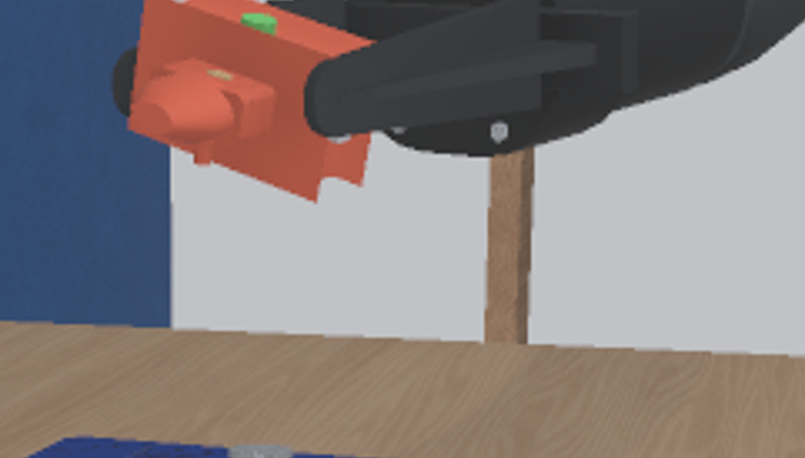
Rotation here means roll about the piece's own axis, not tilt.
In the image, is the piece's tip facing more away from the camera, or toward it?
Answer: toward
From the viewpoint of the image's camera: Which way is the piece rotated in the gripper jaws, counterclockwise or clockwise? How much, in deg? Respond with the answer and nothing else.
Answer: 15.0° clockwise
